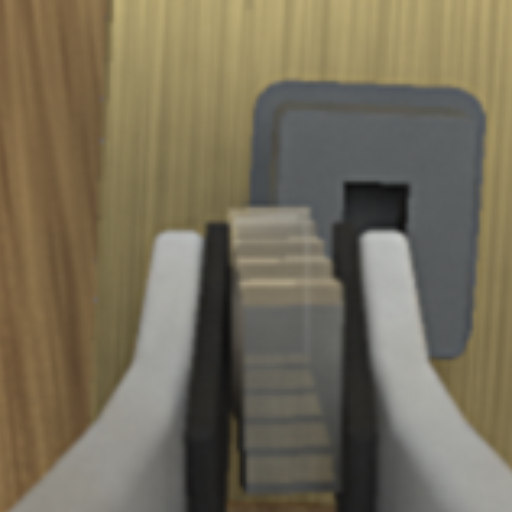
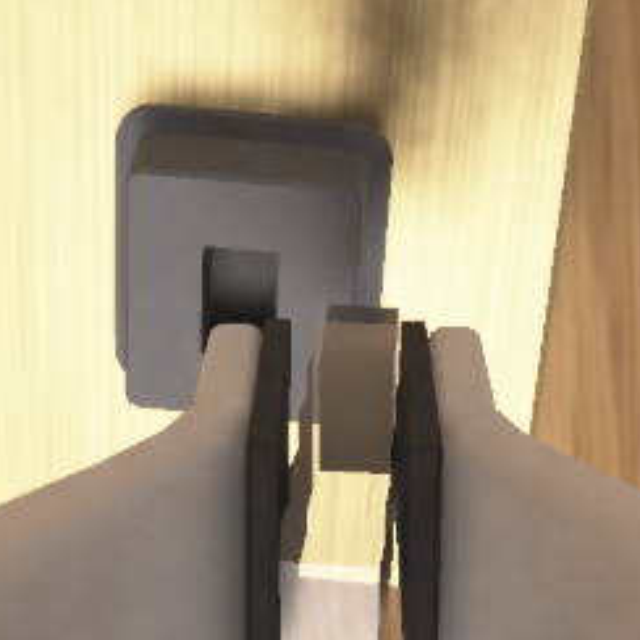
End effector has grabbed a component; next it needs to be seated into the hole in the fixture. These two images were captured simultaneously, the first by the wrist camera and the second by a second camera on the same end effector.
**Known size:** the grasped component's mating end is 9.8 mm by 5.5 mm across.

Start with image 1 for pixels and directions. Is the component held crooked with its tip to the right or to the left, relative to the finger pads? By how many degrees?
4° left
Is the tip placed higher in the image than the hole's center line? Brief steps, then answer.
Tip at (264, 269), hole at (374, 237)
Gap along the axis ≈ 8.0 mm
Pushed straight in, it lands at (260, 247)
Its miss has a component of 8.5 px toward the bottom of the picture
Scale that way ≈ 10.29 px/mm
Offset = 8.5 / 10.29 = 0.8 mm
Answer: no
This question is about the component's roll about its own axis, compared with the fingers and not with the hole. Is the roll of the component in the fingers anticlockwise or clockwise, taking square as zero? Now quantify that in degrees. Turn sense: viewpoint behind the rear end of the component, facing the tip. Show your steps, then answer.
Across its tip, its midline runs from (235, 269) to (294, 268)
Square in the fingers, that would run from (235, 269) to (294, 268)
So it's rolled about 0°
Answer: 0°
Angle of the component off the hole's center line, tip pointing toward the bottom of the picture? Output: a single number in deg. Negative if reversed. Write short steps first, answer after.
Tip at (264, 269)
30 mm back along its center line: (290, 386)
If it were straight, that would be at (290, 386)
The difference has a component of 0.0 px toward the bottom of the picture
At about 14.68 px/mm, that's 0.0 / 14.68 = 0.0 mm
Its rear end leans asin(0.0 / 30) = 0° that way
Answer: 0
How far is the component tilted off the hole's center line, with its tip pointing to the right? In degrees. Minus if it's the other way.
0
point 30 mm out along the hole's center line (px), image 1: (431, 333)
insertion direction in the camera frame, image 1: [-0.07, -0.08, 0.99]
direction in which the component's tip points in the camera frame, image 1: [-0.07, -0.08, 0.99]
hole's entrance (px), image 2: (239, 303)
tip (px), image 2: (363, 355)
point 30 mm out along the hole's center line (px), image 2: (185, 535)
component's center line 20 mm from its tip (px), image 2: (344, 516)
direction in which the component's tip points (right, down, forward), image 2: [0.07, -0.51, 0.86]
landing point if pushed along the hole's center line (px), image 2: (369, 301)
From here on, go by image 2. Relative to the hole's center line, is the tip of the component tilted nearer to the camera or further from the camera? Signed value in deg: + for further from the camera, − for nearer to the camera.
0
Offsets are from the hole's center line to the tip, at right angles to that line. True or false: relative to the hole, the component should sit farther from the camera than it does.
True
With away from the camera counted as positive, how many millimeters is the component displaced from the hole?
-2.4 mm
